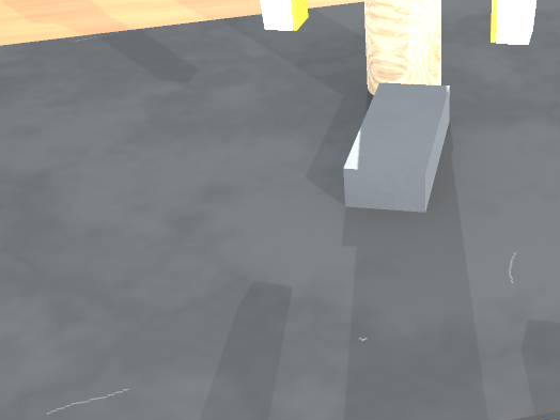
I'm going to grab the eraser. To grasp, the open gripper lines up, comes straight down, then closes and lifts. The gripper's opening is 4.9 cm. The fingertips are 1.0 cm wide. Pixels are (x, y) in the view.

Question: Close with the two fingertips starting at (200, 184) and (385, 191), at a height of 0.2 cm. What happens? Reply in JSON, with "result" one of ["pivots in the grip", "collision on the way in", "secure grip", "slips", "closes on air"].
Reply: {"result": "collision on the way in"}
